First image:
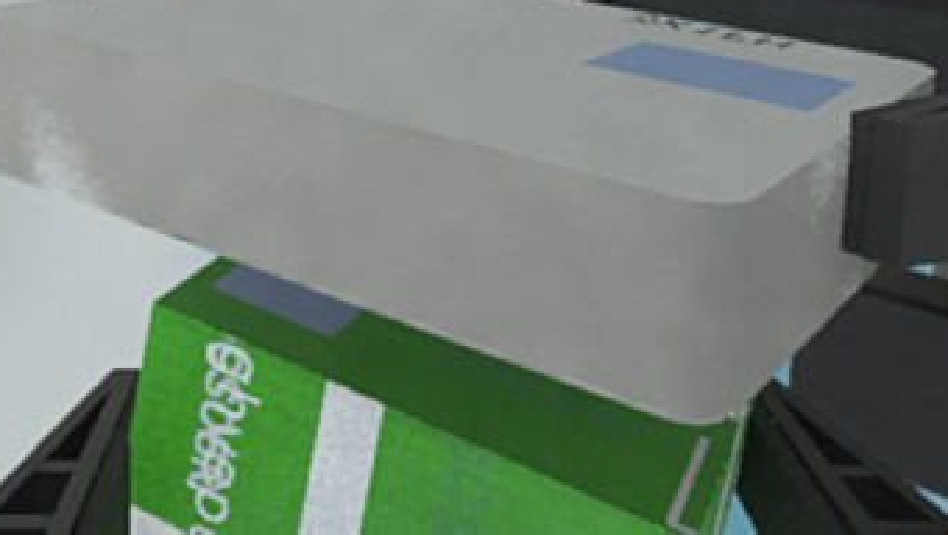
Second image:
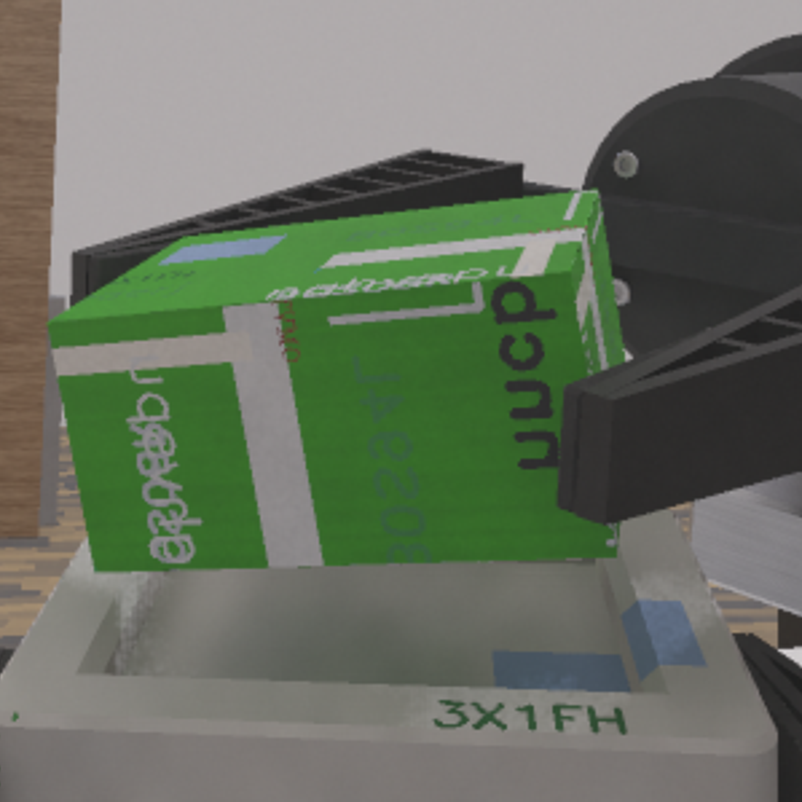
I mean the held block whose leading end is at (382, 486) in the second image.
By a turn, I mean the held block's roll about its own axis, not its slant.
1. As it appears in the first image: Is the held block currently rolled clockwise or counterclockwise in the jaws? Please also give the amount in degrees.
25 degrees clockwise
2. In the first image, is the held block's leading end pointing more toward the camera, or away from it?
toward
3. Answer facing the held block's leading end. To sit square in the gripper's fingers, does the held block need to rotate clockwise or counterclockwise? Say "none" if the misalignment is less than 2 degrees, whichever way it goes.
counterclockwise
